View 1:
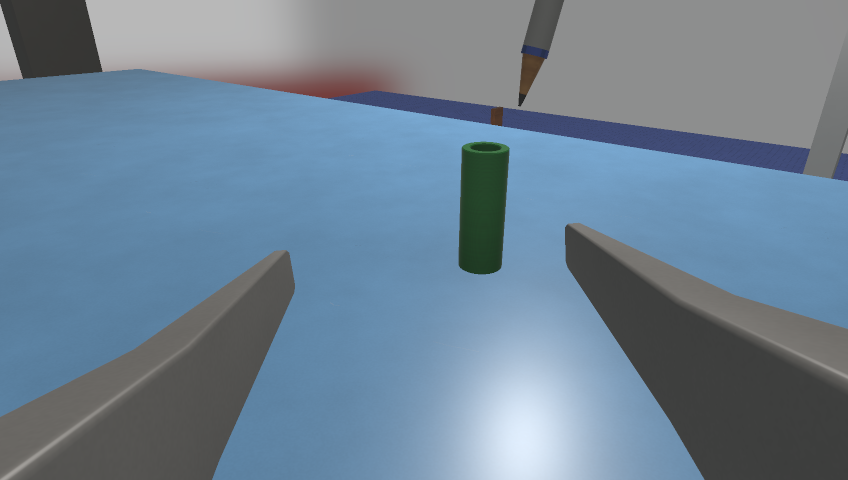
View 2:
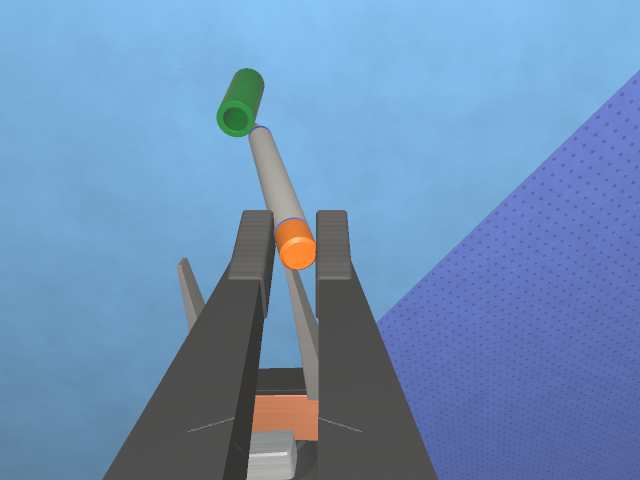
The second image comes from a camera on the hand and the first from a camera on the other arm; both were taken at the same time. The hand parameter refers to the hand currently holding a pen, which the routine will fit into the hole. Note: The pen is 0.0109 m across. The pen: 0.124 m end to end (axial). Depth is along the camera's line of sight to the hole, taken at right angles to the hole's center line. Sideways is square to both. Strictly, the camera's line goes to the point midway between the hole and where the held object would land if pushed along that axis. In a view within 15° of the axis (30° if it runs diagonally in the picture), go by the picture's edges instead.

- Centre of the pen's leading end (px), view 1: [519, 106]
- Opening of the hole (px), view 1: [485, 147]
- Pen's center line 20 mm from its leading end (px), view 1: [533, 57]
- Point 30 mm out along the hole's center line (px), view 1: [489, 74]
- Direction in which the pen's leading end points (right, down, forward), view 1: [-0.23, 0.92, 0.33]
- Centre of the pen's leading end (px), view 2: [255, 124]
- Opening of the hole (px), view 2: [235, 119]
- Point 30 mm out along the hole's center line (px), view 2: [226, 144]
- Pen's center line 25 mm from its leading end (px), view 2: [261, 140]
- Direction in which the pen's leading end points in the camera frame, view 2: [-0.21, -0.50, 0.84]
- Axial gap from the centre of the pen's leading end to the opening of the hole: 17 mm
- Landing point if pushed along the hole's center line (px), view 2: [259, 111]
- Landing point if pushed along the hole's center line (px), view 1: [516, 145]
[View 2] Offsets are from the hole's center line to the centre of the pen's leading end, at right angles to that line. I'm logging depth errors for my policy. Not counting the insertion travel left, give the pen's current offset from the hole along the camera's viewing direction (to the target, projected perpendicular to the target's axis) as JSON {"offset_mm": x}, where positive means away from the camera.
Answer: {"offset_mm": -9}
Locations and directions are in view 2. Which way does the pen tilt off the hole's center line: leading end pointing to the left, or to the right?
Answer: Left
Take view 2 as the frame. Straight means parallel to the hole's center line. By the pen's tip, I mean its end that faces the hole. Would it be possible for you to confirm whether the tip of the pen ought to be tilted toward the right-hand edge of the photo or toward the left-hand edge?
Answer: It ought to be tilted toward the right-hand edge.
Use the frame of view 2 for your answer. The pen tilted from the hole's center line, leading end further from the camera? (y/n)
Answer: Yes
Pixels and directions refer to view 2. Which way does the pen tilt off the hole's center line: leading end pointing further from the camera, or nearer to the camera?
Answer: Further
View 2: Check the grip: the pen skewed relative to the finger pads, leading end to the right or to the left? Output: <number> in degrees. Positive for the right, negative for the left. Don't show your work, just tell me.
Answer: -12.4
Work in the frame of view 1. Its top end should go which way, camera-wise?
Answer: Toward the camera.
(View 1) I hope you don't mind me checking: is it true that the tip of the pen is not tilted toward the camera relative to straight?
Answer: No
